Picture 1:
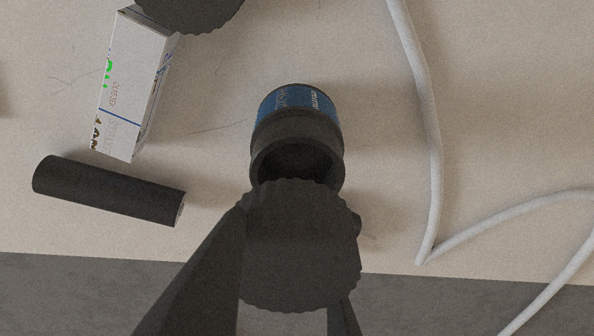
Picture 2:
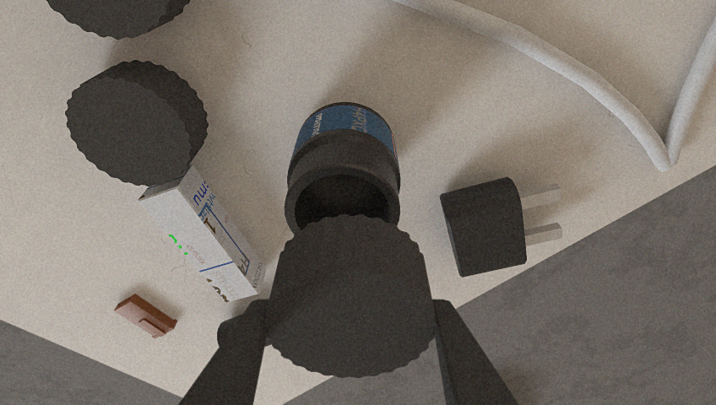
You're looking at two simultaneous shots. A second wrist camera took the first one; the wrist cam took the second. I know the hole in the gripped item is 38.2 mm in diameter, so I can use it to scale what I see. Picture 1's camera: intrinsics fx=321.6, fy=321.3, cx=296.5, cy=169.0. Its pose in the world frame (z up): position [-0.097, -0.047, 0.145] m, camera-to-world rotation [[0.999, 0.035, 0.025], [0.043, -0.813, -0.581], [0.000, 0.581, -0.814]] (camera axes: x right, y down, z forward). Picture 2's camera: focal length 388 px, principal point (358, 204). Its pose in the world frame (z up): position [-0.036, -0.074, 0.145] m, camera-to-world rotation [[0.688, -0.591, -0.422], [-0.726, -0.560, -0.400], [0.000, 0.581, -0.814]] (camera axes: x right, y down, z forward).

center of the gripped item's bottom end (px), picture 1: (291, 225)
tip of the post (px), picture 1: (297, 177)
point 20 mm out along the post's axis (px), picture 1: (297, 213)
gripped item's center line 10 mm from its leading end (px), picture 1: (291, 248)
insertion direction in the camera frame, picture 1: [0.00, -0.58, 0.81]
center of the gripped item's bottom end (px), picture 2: (351, 272)
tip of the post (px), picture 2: (342, 215)
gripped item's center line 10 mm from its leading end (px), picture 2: (351, 299)
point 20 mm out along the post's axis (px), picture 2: (339, 258)
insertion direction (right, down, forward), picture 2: [0.00, -0.58, 0.81]
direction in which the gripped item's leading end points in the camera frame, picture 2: [0.00, -0.58, 0.81]
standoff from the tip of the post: 20.1 mm
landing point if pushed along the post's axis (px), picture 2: (352, 228)
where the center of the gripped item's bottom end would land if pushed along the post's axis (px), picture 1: (292, 189)

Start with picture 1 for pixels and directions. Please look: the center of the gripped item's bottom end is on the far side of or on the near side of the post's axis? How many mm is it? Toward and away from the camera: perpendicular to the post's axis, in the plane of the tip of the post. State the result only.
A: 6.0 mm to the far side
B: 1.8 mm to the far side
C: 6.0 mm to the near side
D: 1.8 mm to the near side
A

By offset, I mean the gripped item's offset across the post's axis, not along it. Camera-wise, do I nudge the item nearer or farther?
nearer

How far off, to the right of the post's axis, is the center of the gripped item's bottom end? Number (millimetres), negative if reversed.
-1.9
